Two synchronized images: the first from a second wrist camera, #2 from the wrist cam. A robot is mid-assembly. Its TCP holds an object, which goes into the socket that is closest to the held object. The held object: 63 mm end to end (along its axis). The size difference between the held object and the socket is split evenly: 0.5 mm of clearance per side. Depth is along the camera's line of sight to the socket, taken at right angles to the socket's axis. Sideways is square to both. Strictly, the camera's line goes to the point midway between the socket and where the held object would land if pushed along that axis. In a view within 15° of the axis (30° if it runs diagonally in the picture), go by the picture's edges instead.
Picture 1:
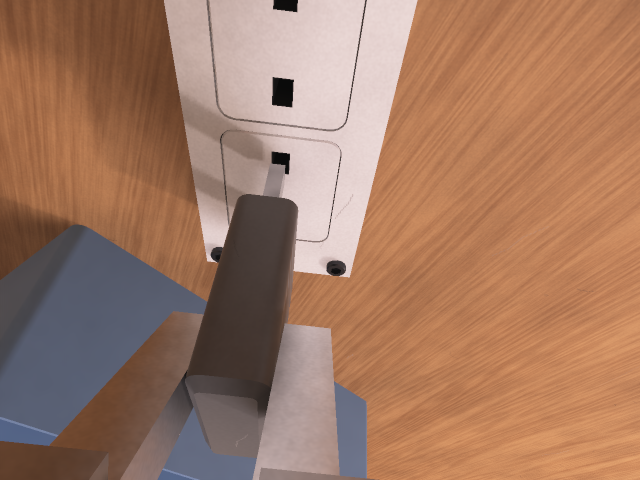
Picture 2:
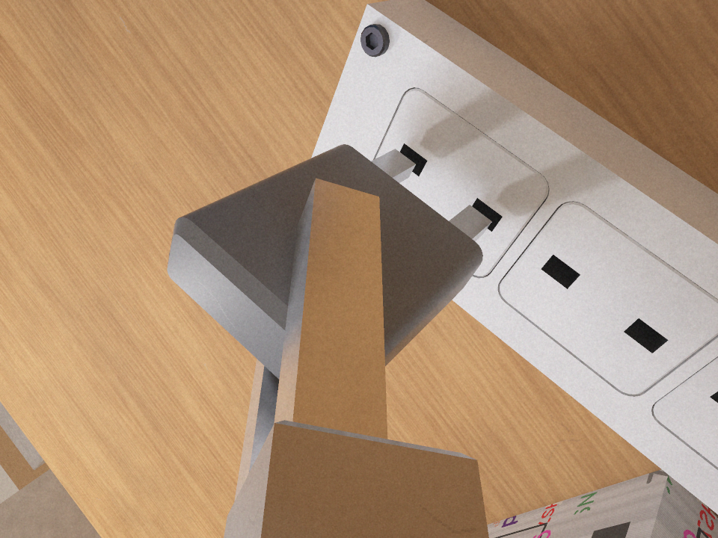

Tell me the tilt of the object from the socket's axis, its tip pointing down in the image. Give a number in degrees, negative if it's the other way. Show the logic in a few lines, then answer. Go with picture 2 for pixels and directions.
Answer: Tip at (439,190)
50 mm back along its center line: (301,284)
If it were straight, that would be at (301,284)
The difference has a component of 0.0 px down in the image
At about 5.88 px/mm, that's 0.0 / 5.88 = 0.0 mm
Its tail end leans asin(0.0 / 50) = 0° that way
Answer: 0
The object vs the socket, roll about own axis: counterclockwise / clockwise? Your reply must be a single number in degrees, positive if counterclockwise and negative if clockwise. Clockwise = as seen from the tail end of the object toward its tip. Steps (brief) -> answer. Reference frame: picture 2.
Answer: Across its tip, its midline runs from (393,154) to (488,227)
Matched to the socket, that would run from (393,154) to (488,227)
So it's rolled about 0°
Answer: 0
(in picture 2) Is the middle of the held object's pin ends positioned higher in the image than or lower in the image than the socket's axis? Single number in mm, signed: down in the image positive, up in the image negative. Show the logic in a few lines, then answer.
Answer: Tip at (439,190), socket at (447,187)
Gap along the axis ≈ 3.5 mm
Pushed straight in, it lands at (446,185)
Its miss has a component of 1.9 px up in the image
Scale that way ≈ 4.24 px/mm
Offset = 1.9 / 4.24 = 0.4 mm
Answer: -0.4
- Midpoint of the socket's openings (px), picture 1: (279,192)
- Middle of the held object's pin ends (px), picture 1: (277,202)
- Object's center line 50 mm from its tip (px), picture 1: (244,365)
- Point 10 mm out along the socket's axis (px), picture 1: (274,217)
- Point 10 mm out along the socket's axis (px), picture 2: (426,201)
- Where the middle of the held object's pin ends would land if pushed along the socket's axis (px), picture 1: (278,193)
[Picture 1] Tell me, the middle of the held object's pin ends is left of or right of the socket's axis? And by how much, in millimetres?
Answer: Left, 0.2 mm
